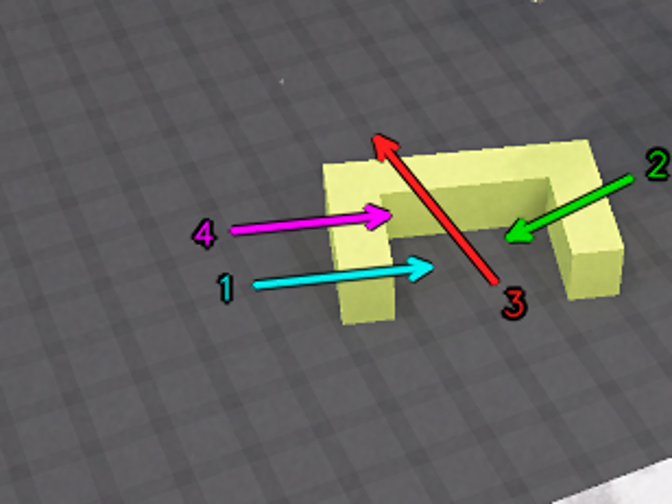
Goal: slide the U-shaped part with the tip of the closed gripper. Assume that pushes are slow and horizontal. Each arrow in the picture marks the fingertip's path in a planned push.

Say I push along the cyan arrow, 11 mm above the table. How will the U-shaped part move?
It slides, and turns counterclockwise by about 20° (seen from above).
